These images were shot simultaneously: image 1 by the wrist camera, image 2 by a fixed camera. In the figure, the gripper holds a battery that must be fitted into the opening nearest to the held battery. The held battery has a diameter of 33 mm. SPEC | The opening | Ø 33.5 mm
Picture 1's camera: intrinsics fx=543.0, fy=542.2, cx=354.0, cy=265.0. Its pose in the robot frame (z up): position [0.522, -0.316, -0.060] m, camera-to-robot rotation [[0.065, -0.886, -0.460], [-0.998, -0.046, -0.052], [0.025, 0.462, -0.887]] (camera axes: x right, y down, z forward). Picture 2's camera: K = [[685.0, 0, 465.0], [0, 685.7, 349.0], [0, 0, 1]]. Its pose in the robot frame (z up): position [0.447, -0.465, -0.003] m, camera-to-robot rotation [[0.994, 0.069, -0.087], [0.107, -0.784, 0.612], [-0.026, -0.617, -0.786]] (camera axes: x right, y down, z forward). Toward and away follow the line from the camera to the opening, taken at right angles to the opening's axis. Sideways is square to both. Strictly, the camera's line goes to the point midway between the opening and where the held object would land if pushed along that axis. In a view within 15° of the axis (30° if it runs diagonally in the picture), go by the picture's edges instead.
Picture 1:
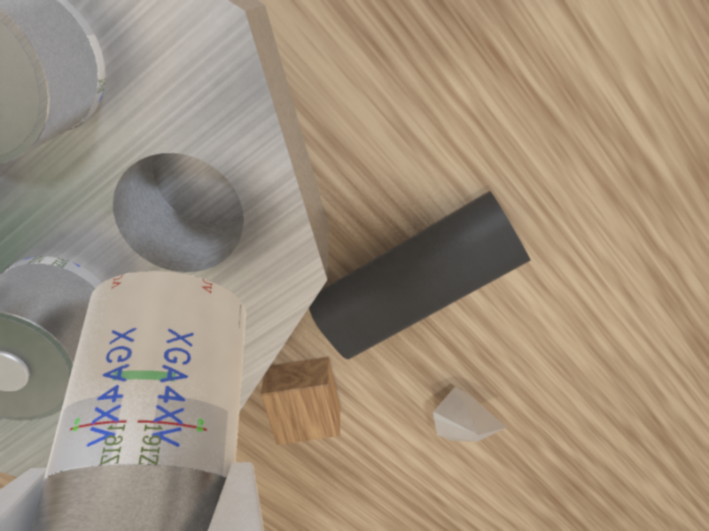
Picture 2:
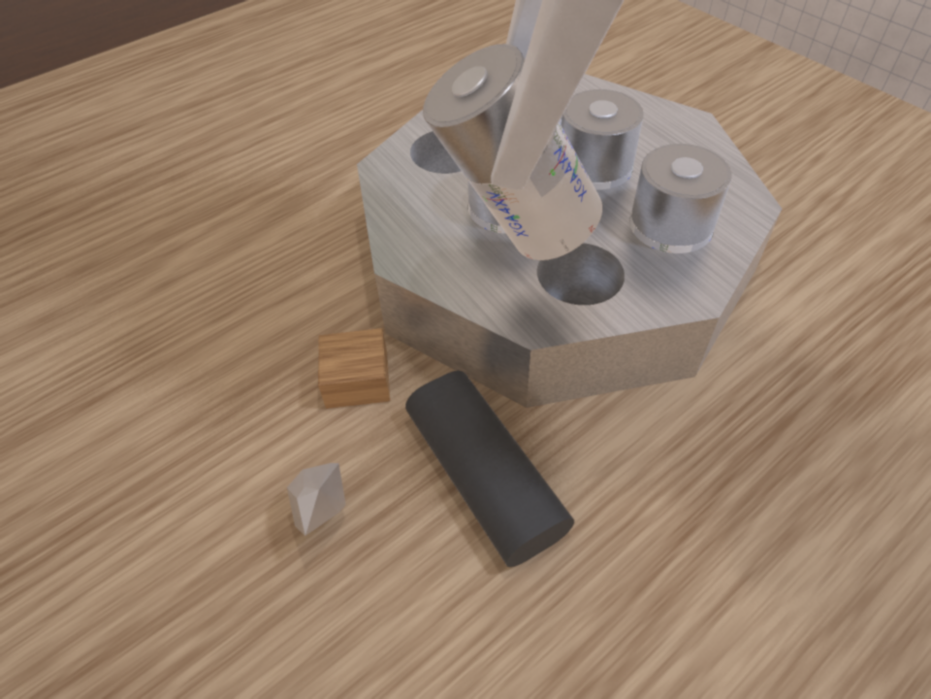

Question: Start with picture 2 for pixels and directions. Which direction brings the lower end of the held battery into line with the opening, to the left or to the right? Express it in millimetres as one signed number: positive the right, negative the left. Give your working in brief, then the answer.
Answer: Tip at (557, 223), opening at (580, 272)
Gap along the axis ≈ 28.4 mm
Pushed straight in, it lands at (551, 279)
Its miss has a component of 27.7 px to the left
Scale that way ≈ 2.64 px/mm
Offset = 27.7 / 2.64 = 10.5 mm
Answer: 10.5
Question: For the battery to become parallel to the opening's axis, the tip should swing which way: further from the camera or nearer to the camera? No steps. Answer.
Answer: nearer
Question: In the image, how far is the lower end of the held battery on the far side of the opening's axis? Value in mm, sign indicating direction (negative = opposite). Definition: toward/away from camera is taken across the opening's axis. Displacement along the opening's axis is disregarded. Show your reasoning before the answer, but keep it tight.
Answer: Picture 2: tip at (557, 223), opening at (580, 272)
Picture 1: tip at (171, 310), opening at (178, 215)
Let g be the gap along the axis, d the offset away from picture 2's camera, and s the offset to the right in picture 2
s ≈ -10.5 mm
In picture 2 it looks 16.0 mm out along the axis: 0.71 g + 0.71 d + 0.02 s = 16.0
In picture 1 it looks 10.0 mm across the axis (right is positive): -0.86 d - 0.5 s = 10.0
Solving: g = 28.4 mm, d = -5.5 mm
Answer: -5.5
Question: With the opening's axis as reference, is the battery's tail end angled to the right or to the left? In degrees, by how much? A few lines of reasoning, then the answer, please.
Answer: Tip at (557, 223)
50 mm back along its center line: (488, 113)
If it were straight, that would be at (571, 91)
The difference has a component of 80.0 px to the left
At about 3.4 px/mm, that's 80.0 / 3.4 = 23.5 mm
Its tail end leans asin(23.5 / 50) = 28° that way, so its tip points to the right
Answer: left, 28 deg
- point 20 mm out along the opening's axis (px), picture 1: (155, 249)
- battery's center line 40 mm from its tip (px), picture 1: (140, 501)
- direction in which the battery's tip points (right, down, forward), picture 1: [-0.05, -0.83, 0.56]
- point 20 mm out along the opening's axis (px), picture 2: (586, 233)
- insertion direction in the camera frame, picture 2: [0.03, 0.62, 0.79]
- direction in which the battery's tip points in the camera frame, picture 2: [0.50, 0.53, 0.68]
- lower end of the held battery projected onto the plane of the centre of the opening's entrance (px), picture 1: (199, 253)
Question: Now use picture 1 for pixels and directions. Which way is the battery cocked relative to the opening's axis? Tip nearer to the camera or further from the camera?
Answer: nearer
